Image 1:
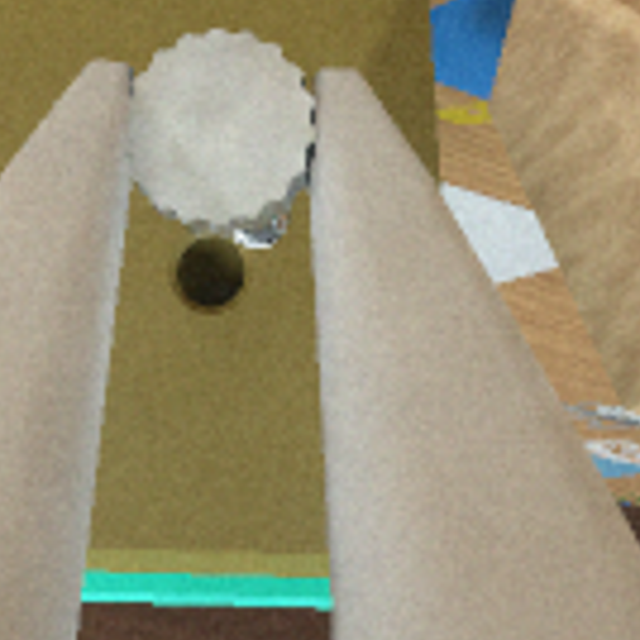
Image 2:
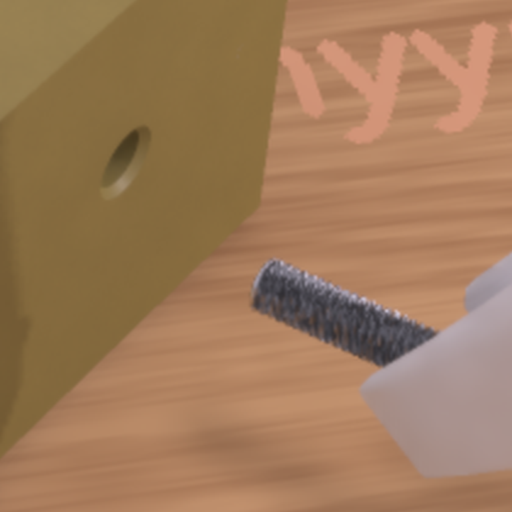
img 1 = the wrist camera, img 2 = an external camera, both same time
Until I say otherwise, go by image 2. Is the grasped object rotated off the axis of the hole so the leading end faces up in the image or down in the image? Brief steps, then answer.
Leading end at (263, 283)
20 mm back along its center line: (392, 341)
If it were straight, that would be at (384, 356)
The difference has a component of 16.4 px up in the image
At about 7.52 px/mm, that's 16.4 / 7.52 = 2.2 mm
Its tail end leans asin(2.2 / 20) = 6° that way, so its leading end points down in the image
So: Down

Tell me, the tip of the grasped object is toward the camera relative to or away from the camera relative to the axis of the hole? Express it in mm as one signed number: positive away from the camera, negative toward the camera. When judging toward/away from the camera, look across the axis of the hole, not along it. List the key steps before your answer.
Image 2: leading end at (263, 283), hole at (125, 162)
Image 1: leading end at (257, 214), hole at (210, 268)
Let g be the gap along the axis, d the offset away from image 2's camera, and s the offset downward in image 2
s ≈ 4.6 mm
In image 2 it looks 24.2 mm out along the axis: 0.93 g + 0.37 d = 24.2
In image 1 it looks 4.8 mm out along the axis: 0.27 g + 0.86 d + 0.43 s = 4.8
Solving: g = 28.2 mm, d = -5.6 mm
So: -5.6
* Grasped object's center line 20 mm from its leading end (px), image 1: (238, 170)
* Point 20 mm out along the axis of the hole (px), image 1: (203, 222)
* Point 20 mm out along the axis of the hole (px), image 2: (242, 231)
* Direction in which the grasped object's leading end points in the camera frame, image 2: [-0.86, -0.36, 0.36]
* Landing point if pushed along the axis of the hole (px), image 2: (96, 183)
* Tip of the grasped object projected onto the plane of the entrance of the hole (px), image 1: (262, 281)

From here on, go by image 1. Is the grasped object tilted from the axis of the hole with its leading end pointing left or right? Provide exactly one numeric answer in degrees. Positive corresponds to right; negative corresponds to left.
5

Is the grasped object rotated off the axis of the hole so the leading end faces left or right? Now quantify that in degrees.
Right, 5 degrees
